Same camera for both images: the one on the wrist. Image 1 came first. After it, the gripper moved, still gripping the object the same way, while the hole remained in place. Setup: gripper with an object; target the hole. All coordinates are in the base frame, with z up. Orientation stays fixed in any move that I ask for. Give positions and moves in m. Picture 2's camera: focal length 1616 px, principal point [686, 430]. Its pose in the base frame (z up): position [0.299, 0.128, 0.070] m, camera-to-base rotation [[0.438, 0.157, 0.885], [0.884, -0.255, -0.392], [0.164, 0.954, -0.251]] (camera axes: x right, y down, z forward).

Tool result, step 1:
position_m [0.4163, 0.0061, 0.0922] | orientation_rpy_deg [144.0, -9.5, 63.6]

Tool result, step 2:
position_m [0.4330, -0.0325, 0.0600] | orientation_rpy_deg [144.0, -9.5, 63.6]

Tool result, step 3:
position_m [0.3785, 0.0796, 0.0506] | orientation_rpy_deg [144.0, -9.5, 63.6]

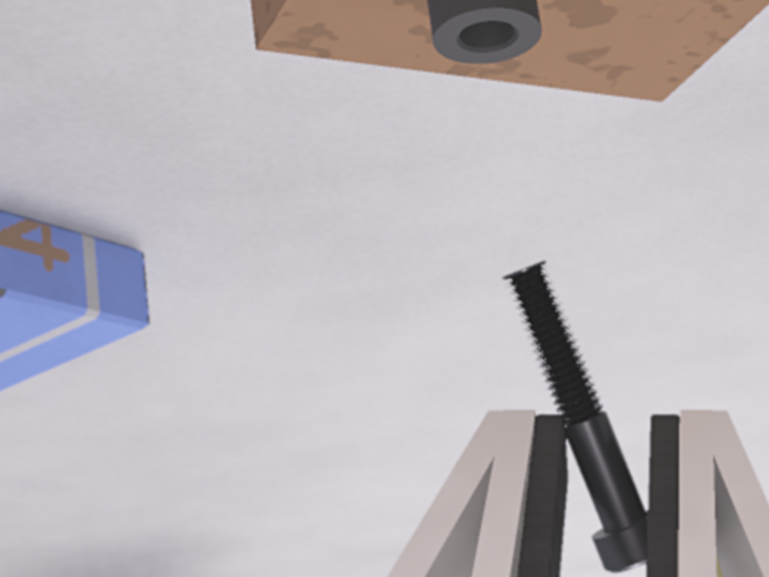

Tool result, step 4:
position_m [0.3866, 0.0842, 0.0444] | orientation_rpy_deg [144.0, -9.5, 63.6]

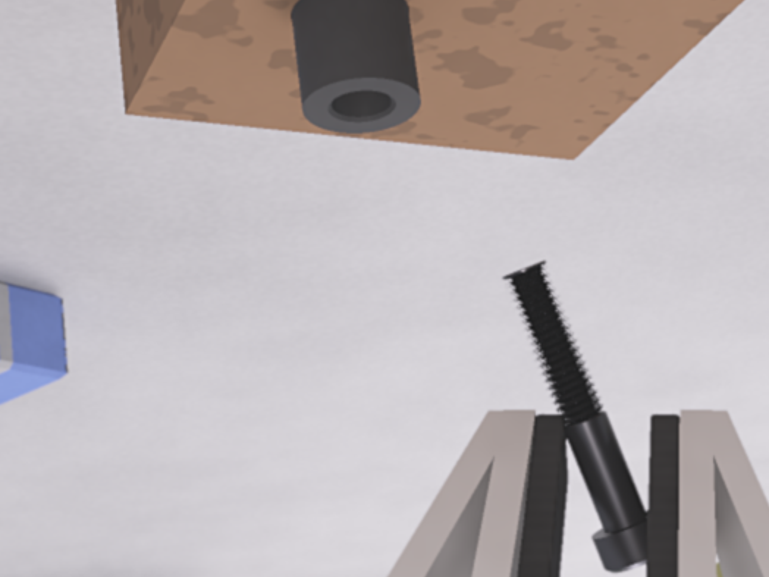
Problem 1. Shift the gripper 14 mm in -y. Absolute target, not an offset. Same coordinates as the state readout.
[0.3866, 0.0702, 0.0444]
